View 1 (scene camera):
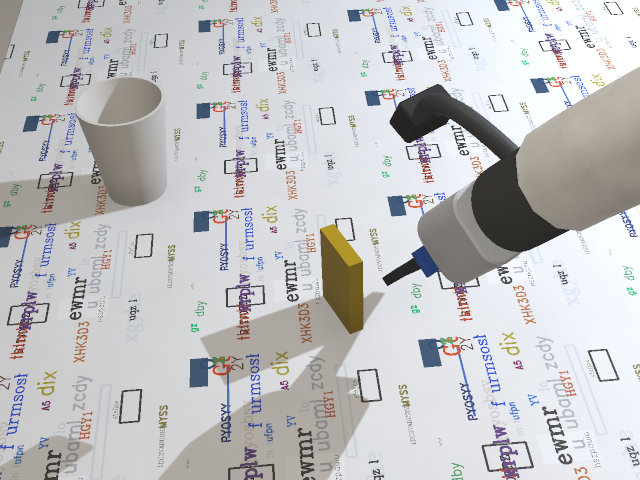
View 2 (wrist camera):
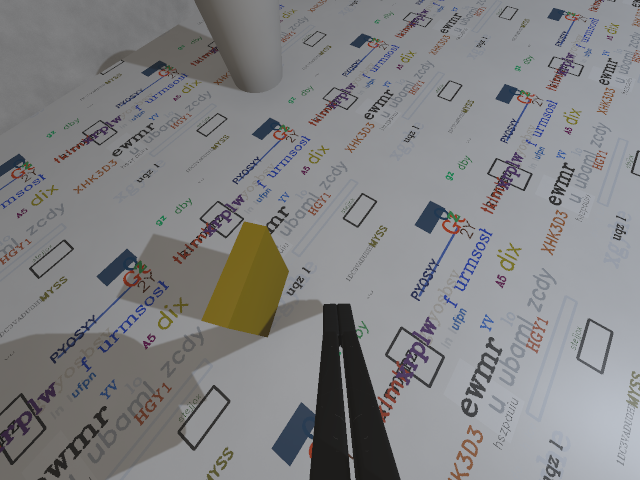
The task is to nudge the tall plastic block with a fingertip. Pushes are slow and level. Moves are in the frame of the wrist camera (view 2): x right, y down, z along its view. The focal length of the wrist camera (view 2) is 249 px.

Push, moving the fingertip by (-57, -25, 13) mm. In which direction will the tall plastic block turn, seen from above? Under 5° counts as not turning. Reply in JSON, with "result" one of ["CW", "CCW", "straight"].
{"result": "CCW"}
